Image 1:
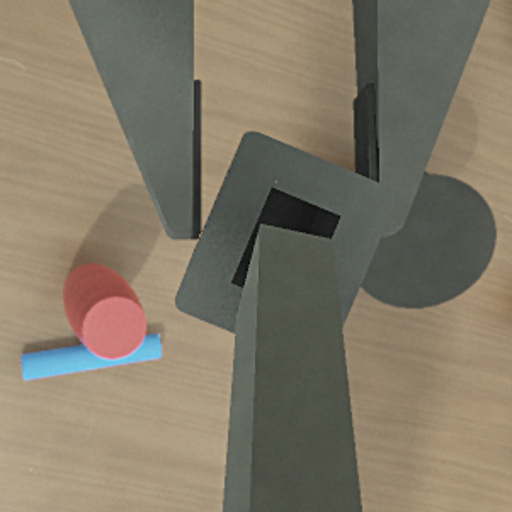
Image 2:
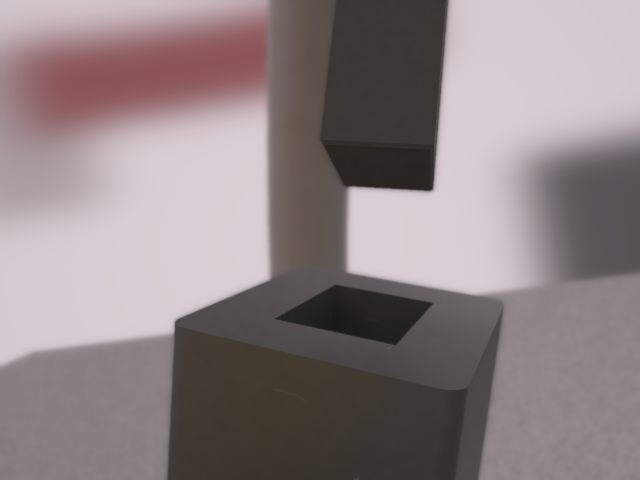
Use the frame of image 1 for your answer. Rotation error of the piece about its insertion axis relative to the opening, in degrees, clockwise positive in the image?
-10

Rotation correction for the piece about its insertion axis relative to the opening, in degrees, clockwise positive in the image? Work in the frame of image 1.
+10

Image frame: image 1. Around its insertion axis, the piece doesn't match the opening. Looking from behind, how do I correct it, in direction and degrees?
Clockwise by 10°

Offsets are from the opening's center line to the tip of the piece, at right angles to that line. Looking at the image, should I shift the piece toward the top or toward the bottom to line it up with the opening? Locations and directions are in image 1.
Shift it toward the top of the image.

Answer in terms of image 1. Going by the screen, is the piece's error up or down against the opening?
The error is down on the screen.

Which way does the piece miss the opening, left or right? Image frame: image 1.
left

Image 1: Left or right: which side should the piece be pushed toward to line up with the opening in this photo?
right

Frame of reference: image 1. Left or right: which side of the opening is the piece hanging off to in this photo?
left

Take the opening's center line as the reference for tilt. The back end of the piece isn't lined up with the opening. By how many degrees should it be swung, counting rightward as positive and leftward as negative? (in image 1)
+2°

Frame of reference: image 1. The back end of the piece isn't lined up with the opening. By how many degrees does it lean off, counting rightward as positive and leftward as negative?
-2°

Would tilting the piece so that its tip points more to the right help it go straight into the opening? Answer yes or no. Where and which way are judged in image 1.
no

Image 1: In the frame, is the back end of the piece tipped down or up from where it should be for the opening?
down
